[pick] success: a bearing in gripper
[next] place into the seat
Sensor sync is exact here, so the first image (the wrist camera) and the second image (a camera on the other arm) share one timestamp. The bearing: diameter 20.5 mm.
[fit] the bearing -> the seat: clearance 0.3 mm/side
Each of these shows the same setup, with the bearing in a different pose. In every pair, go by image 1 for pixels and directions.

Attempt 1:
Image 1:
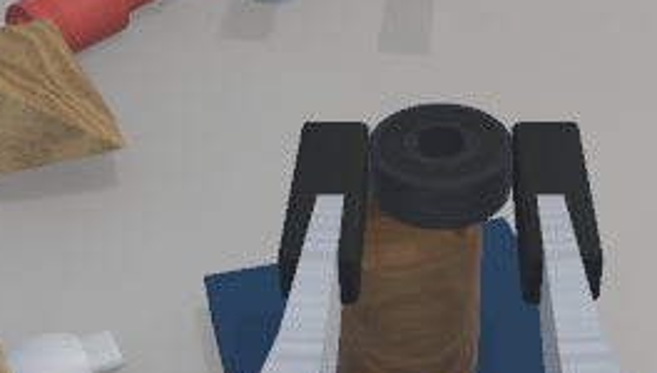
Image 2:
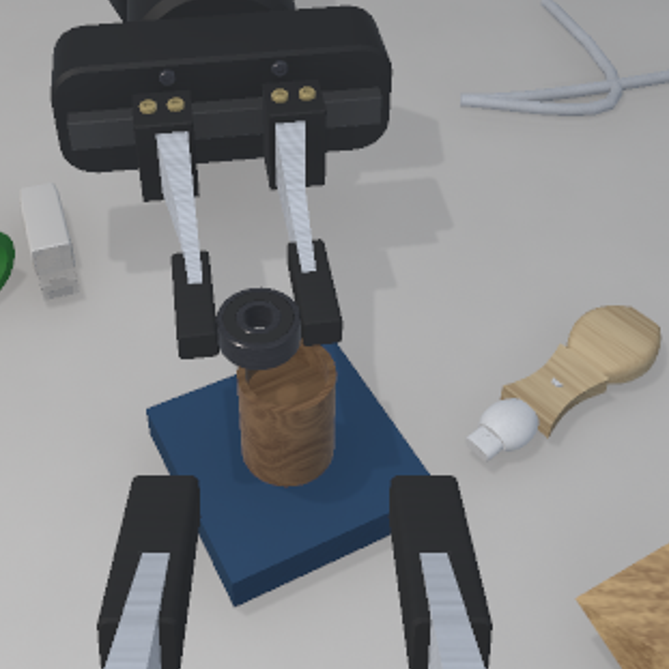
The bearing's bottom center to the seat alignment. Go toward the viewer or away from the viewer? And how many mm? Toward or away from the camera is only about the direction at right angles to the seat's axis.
3.6 mm away
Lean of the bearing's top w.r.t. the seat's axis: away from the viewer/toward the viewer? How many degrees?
0°
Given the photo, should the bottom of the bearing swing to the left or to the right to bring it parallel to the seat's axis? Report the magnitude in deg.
0°

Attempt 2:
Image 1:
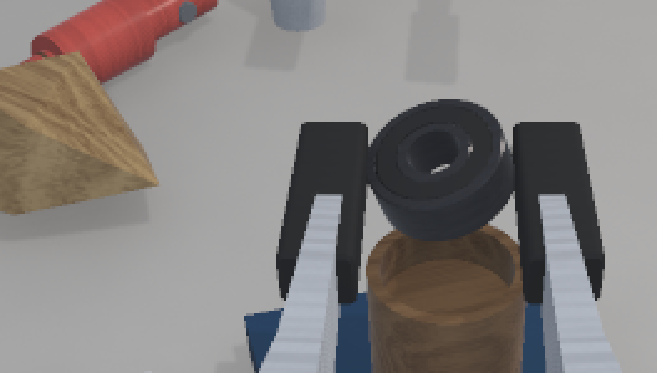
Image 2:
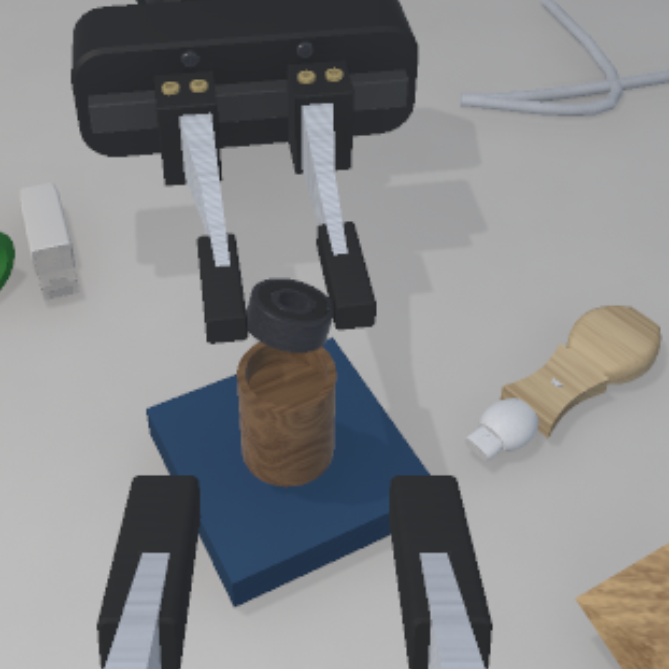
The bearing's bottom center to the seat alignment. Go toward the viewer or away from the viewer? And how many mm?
0.1 mm toward
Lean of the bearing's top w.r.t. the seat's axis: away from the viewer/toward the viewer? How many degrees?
13° toward
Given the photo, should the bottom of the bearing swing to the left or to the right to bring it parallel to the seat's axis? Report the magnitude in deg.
15° left

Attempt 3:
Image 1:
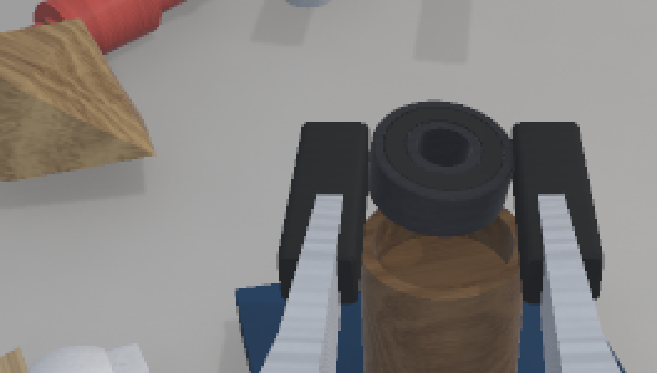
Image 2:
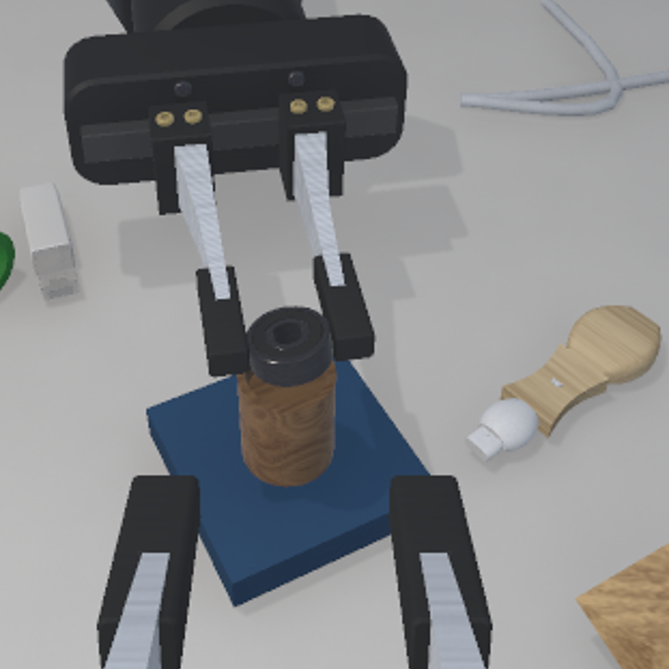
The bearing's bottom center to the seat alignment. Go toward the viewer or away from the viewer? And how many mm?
2.7 mm toward
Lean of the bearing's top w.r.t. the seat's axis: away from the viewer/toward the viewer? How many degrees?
7° toward
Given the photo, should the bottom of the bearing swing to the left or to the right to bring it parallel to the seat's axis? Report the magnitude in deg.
7° right

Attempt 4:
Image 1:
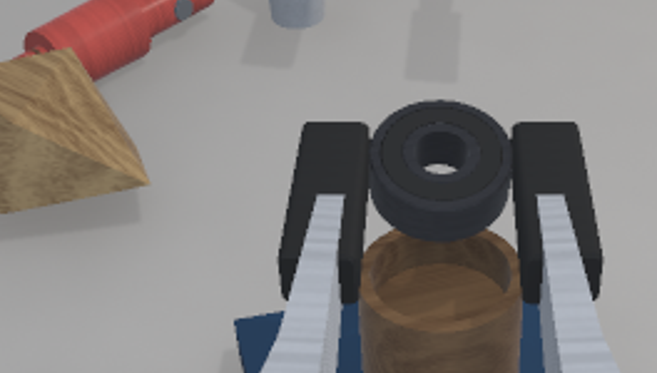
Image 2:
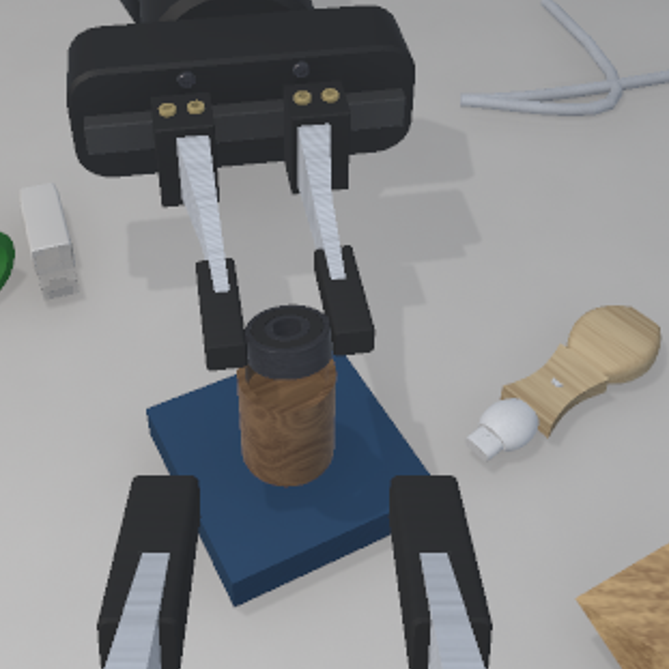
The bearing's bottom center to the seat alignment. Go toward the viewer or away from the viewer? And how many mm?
5.4 mm toward
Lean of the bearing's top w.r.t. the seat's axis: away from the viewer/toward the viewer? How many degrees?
14° toward
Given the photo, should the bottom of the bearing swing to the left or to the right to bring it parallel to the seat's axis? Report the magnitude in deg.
2° right

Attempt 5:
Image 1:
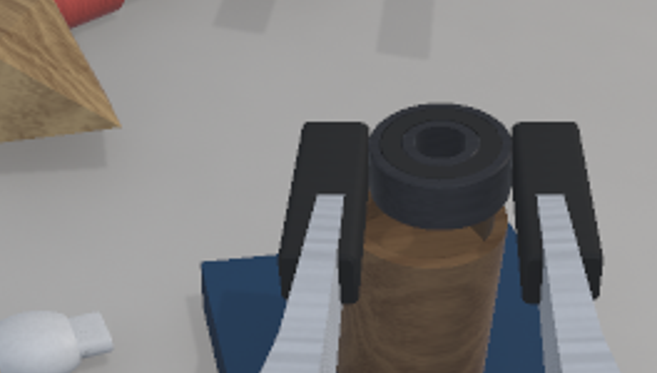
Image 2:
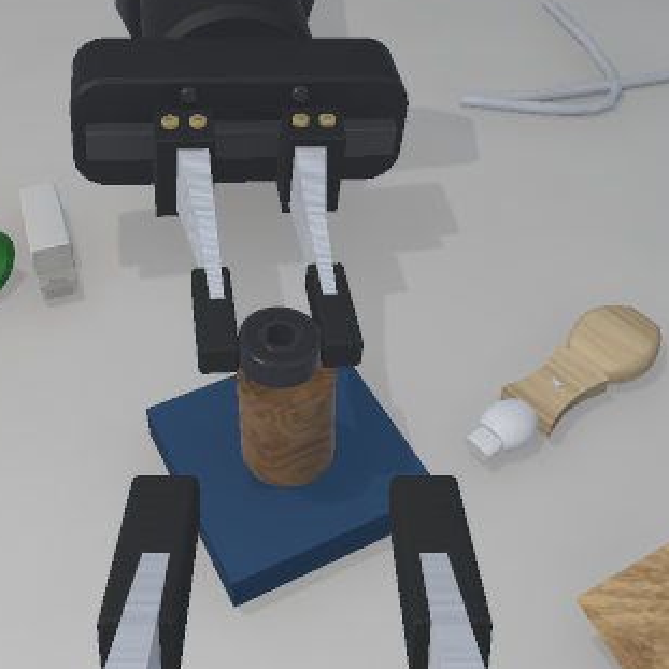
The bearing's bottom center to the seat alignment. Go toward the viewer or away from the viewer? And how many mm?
0.2 mm away
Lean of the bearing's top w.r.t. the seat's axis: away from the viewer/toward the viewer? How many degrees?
2° toward
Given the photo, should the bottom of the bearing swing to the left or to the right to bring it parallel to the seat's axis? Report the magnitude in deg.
5° left
